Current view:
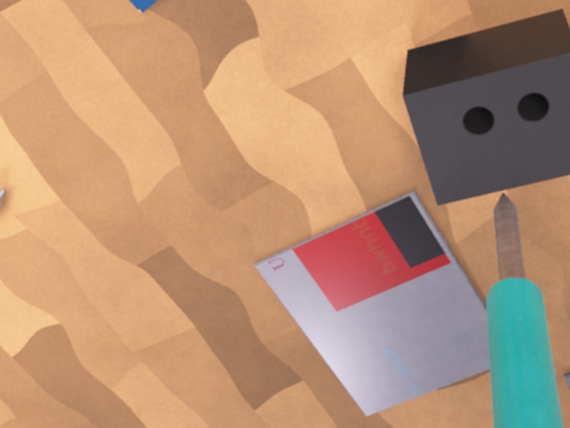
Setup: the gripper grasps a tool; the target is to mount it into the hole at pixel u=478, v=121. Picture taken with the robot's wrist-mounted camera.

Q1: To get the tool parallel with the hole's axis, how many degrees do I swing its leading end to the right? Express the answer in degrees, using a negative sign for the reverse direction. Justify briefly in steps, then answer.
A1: Leading end at (503, 194)
50 mm back along its center line: (521, 360)
If it were straight, that would be at (522, 360)
The difference has a component of 1.3 px to the left
At about 6.82 px/mm, that's 1.3 / 6.82 = 0.2 mm
Its rear end leans asin(0.2 / 50) = 0° that way
=> 0
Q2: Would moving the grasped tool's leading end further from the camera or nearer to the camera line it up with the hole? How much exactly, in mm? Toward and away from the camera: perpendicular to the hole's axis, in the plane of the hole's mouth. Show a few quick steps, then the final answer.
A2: Leading end at (503, 194), hole at (478, 121)
Gap along the axis ≈ 26.2 mm
Pushed straight in, it lands at (496, 136)
Its miss has a component of 16.8 px further from the camera
Scale that way ≈ 4.09 px/mm
Offset = 16.8 / 4.09 = 4.1 mm
=> nearer, 4.1 mm
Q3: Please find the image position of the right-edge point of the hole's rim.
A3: (493, 119)
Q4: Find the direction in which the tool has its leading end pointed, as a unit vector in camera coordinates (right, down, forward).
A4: [0.05, -0.49, 0.87]
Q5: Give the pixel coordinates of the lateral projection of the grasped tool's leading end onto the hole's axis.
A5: (483, 177)
